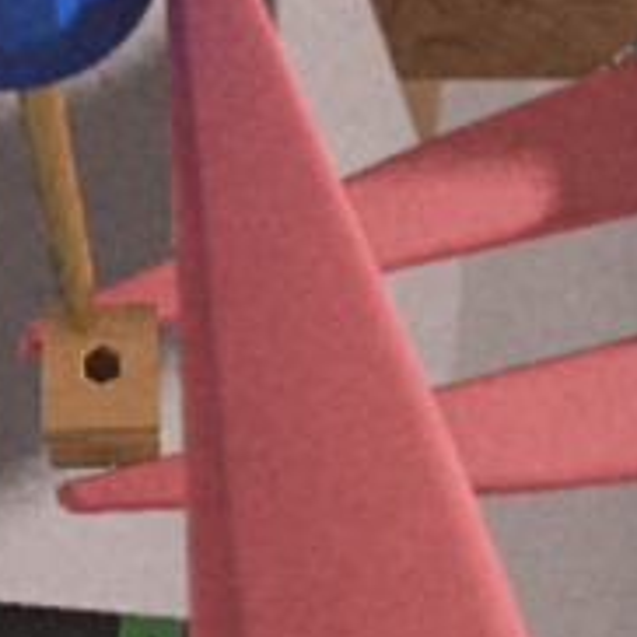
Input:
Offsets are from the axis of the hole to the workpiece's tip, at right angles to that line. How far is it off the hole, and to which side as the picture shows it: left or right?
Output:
1.5 mm to the left
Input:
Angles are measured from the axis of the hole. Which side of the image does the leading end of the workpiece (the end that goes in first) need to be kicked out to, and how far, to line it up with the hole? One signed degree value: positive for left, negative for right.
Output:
2°
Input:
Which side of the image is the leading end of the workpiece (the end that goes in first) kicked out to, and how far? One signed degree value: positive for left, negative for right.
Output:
-2°
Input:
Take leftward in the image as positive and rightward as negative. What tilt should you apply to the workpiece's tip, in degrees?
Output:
2°
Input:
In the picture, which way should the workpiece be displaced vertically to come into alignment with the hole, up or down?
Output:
Down
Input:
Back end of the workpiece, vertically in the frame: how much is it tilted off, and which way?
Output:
6°, up
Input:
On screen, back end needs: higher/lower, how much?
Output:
Lower, 6°
